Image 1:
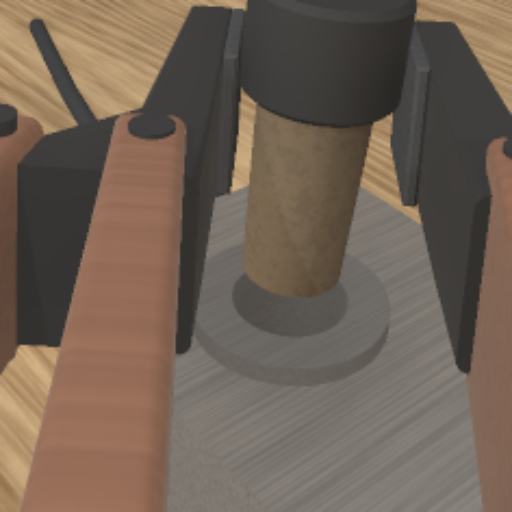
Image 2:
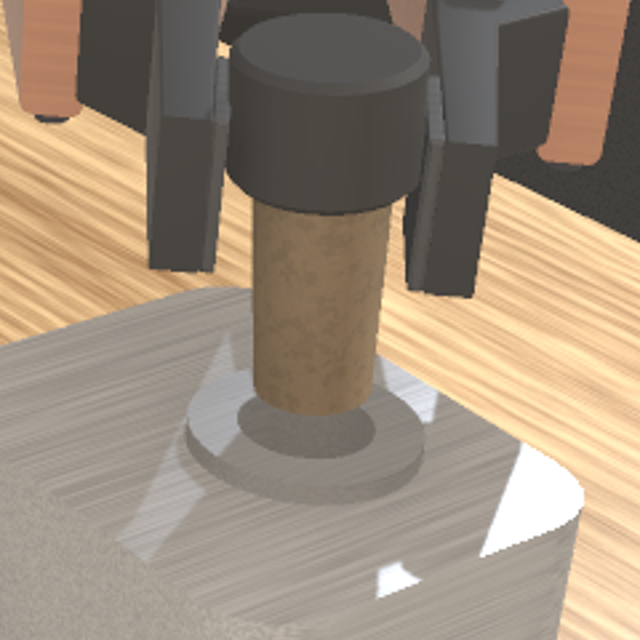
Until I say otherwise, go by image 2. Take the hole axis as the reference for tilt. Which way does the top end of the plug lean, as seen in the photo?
Left

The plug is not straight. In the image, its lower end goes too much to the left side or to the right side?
right
